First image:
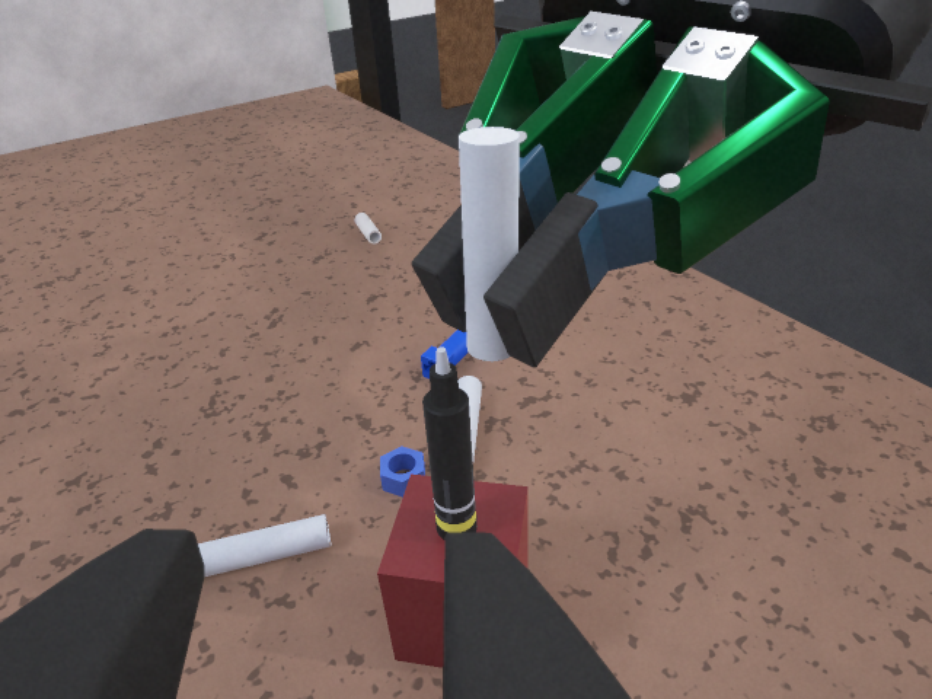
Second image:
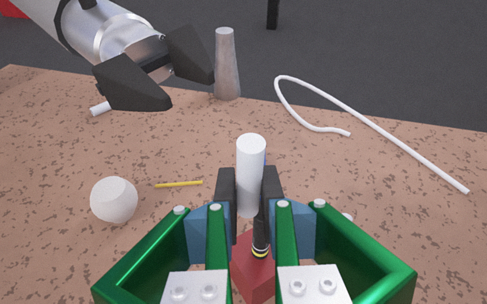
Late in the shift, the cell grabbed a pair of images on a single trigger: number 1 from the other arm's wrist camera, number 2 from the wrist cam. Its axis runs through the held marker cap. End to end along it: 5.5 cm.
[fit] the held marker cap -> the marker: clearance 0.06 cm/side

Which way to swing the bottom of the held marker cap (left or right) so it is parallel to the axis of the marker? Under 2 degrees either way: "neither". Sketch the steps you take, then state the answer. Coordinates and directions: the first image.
Bottom at [492, 347]
50 mm back along its center line: [489, 159]
If it were straight, that would be at [486, 162]
The difference has a component of 3.8 px right
At about 4.57 px/mm, that's 3.8 / 4.57 = 0.8 mm
Its back end leans asin(0.8 / 50) = 1° that way, so its bottom points left
Final answer: neither

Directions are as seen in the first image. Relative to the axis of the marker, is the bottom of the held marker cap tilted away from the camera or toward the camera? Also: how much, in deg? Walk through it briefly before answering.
Bottom at [492, 347]
50 mm back along its center line: [489, 159]
If it were straight, that would be at [486, 162]
The difference has a component of 3.3 px away from the camera
At about 1.69 px/mm, that's 3.3 / 1.69 = 2.0 mm
Its back end leans asin(2.0 / 50) = 2° that way, so its bottom points toward the camera
Final answer: Toward, 2 degrees

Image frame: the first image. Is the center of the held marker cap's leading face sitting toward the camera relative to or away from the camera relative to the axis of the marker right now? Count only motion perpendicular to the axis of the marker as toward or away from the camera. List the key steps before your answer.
The first image: bottom at [492, 347], marker at [441, 349]
The second image: bottom at [247, 208], marker at [264, 197]
Let g be the gap along the axis, d the offset away from the first image's camera, and s the offset to the right in the first image
s ≈ 13.4 mm
In the first image it looks -0.7 mm out along the axis: 0.81 g + 0.59 d - 0.03 s = -0.7
In the second image it looks -7.3 mm out along the axis: 0.59 g - 0.5 d - 0.64 s = -7.3
Solving: g = 0.8 mm, d = -1.6 mm
Final answer: Toward

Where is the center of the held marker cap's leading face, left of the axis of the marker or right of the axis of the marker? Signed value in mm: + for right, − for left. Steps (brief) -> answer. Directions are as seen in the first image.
Bottom at [492, 347], marker at [441, 349]
Gap along the axis ≈ 0.8 mm
Pushed straight on, it lands at [492, 350]
Its miss has a component of 51.0 px right
Scale that way ≈ 3.8 px/mm
Offset = 51.0 / 3.8 = 13.4 mm
Final answer: 13.4
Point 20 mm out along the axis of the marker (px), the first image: [435, 284]
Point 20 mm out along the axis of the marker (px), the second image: [266, 176]
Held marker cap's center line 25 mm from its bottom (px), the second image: [249, 183]
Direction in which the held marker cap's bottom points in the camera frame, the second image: [-0.02, 0.68, 0.73]
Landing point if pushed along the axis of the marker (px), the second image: [247, 209]
